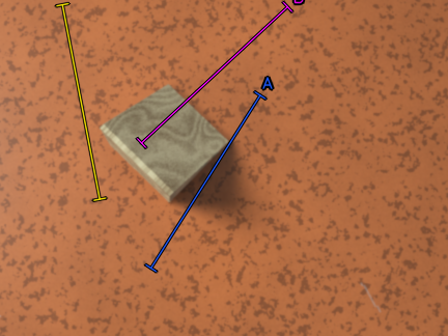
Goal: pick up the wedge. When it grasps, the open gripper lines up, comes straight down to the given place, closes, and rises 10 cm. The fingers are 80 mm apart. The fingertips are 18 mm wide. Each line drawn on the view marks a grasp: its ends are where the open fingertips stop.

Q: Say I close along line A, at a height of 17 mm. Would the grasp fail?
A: Yes.
